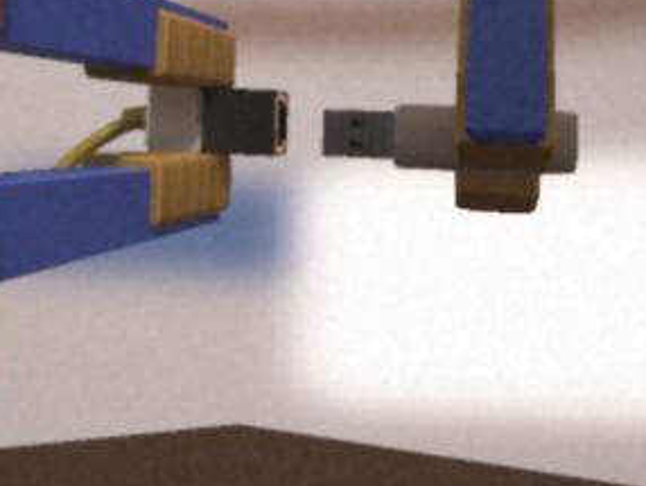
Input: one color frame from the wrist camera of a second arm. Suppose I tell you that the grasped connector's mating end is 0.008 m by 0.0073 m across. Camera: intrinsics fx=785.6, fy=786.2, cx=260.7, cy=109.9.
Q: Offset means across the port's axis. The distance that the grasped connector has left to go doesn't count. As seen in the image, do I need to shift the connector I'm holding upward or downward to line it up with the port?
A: upward

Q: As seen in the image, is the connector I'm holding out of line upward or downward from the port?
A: downward

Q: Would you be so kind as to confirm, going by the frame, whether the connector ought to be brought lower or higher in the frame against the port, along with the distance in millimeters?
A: Higher, 1 mm
